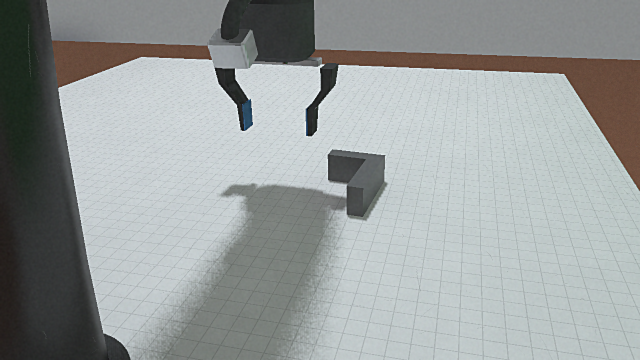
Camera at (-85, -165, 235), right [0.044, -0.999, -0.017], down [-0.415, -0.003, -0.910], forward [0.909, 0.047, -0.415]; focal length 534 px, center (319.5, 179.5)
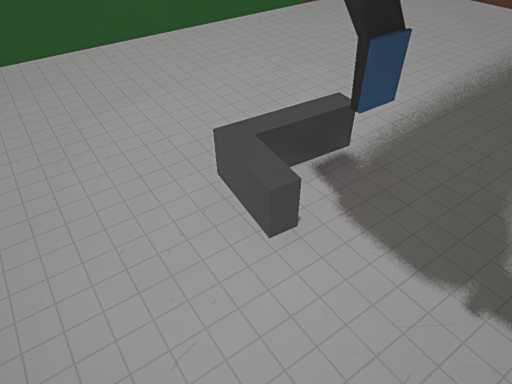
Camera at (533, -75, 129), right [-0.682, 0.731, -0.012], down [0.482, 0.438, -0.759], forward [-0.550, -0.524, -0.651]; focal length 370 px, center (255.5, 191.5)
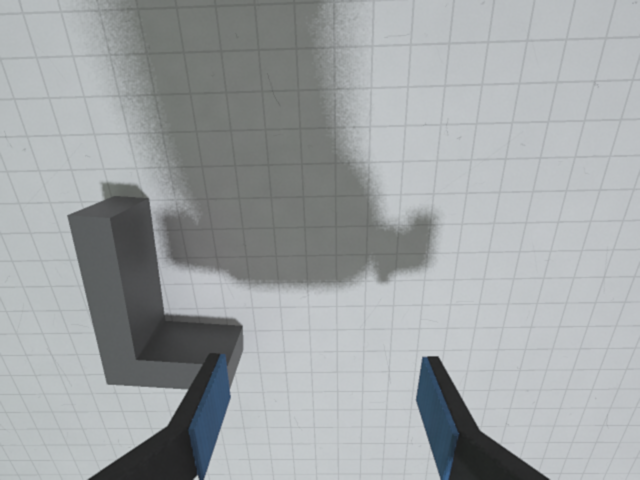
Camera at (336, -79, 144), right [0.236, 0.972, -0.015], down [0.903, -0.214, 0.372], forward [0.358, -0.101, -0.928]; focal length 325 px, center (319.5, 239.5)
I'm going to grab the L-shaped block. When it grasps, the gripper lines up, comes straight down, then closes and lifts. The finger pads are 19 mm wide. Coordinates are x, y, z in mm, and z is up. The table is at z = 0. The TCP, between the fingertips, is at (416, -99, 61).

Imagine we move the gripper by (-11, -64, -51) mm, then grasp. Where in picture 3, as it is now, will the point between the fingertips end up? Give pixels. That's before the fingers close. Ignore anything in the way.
(190, 303)

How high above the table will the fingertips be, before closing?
9 mm

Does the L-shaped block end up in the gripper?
No
